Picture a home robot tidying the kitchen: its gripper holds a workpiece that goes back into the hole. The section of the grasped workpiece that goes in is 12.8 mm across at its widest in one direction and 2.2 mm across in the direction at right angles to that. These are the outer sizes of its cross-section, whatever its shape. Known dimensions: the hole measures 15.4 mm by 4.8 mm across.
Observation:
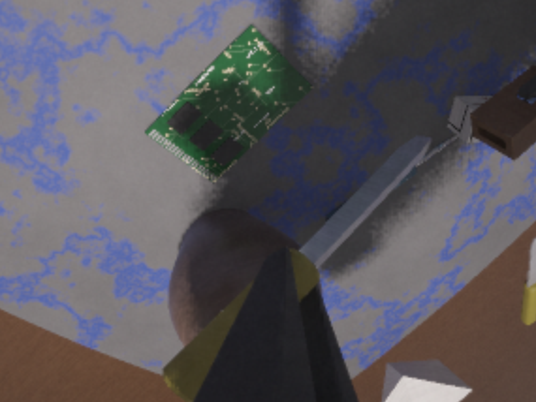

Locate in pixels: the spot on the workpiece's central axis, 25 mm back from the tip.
(381, 182)
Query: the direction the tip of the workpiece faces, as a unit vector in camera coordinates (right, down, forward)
[0.69, -0.67, 0.27]
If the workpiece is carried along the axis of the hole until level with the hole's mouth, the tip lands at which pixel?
(468, 104)
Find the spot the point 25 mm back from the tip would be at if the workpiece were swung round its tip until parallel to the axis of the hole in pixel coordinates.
(373, 175)
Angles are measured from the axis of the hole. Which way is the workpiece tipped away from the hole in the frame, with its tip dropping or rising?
rising
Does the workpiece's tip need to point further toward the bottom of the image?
Yes
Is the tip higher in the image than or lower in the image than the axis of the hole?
higher
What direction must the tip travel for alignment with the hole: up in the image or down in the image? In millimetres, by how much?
15.8 mm down
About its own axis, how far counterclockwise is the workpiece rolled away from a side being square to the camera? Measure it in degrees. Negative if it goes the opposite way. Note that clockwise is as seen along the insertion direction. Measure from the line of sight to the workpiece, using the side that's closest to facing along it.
-33
